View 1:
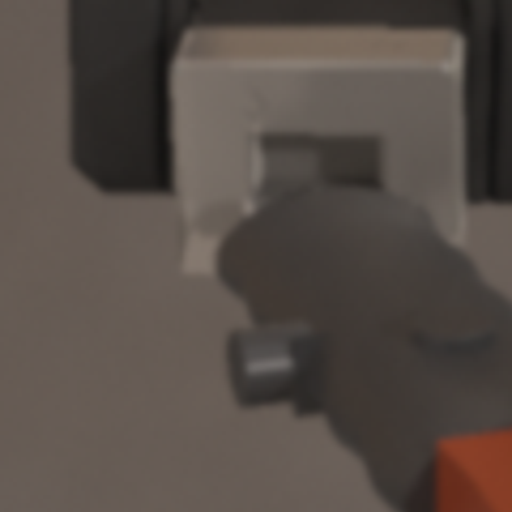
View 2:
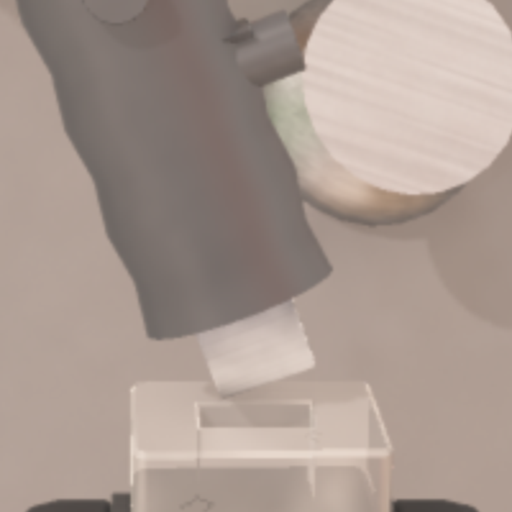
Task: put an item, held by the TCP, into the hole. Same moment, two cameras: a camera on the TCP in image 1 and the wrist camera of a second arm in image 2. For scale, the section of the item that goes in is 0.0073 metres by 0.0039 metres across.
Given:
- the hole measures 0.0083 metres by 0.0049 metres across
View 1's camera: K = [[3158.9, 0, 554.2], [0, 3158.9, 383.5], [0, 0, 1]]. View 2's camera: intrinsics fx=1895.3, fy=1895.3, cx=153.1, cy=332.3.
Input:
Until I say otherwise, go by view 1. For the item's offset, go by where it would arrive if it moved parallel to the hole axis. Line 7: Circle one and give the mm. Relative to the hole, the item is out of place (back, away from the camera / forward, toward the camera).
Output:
Back, away from the camera, 2 mm

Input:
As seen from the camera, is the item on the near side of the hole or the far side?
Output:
far

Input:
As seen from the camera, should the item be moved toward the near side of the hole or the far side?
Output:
near

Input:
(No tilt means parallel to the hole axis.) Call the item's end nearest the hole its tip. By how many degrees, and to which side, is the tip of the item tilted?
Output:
20° to the left

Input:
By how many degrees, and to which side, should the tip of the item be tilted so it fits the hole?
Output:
20° to the right

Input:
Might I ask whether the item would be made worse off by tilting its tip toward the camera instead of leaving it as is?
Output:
No
